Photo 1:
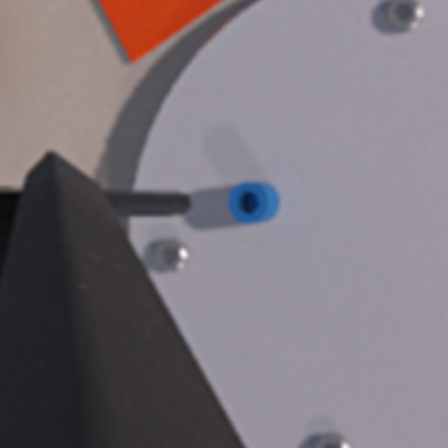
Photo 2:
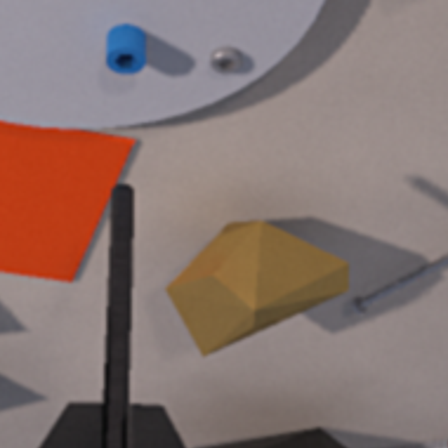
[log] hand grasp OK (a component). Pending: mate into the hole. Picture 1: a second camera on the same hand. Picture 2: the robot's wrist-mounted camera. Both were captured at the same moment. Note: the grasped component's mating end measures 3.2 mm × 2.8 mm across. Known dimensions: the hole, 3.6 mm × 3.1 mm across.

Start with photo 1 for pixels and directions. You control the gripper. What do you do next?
It's lined up and straight, so guide it straight in.
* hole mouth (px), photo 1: (248, 202)
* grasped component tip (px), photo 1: (181, 203)
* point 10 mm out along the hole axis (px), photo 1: (221, 202)
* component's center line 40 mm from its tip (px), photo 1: (6, 202)
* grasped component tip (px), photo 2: (122, 188)
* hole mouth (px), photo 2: (126, 61)
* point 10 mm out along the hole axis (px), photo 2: (124, 113)
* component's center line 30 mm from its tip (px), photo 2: (116, 393)
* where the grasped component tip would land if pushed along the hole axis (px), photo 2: (125, 61)
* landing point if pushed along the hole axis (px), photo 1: (248, 202)
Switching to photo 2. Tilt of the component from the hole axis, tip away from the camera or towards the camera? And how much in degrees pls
0.0 degrees
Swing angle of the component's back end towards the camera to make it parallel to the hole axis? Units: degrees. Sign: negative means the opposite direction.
0.0
